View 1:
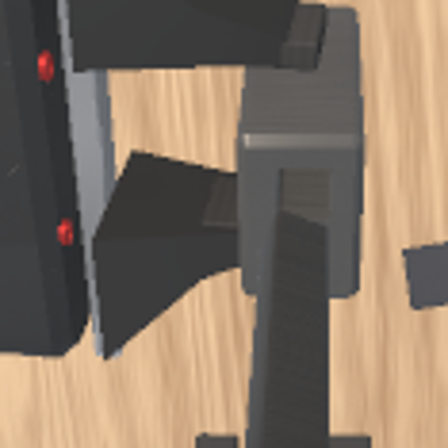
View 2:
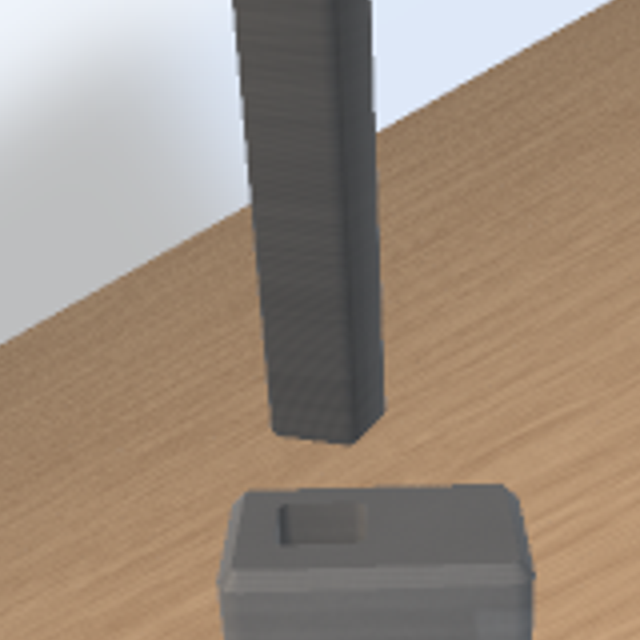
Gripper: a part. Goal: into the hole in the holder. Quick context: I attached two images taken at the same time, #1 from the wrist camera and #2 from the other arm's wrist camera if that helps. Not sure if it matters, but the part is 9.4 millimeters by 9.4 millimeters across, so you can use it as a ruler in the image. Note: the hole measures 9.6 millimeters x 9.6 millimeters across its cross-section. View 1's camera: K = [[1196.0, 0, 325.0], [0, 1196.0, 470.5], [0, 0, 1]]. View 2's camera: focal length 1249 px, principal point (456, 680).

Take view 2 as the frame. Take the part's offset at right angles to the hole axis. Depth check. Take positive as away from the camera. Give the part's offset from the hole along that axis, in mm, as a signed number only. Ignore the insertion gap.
-1.7

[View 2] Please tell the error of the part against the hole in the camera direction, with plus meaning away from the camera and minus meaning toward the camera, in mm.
-1.7 mm

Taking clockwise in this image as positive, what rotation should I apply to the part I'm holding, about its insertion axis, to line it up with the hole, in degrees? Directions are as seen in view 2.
-21°

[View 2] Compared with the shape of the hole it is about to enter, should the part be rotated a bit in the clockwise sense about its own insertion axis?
No
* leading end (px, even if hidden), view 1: (293, 239)
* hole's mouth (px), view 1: (304, 194)
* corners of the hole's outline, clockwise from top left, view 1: (275, 168), (333, 169), (331, 219), (276, 218)
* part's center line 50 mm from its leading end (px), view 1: (286, 438)
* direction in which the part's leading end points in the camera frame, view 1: [0.00, -0.68, 0.74]
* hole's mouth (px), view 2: (320, 523)
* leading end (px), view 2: (329, 425)
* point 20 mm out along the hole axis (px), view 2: (307, 341)
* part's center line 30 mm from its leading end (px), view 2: (309, 103)
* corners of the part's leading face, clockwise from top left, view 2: (274, 435), (308, 405), (382, 414), (352, 446)
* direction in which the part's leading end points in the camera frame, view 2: [0.00, 0.83, 0.56]
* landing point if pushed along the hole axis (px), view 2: (335, 529)
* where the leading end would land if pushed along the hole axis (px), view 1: (295, 203)

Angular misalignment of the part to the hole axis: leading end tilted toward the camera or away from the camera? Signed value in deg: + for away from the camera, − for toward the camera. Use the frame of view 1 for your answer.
0
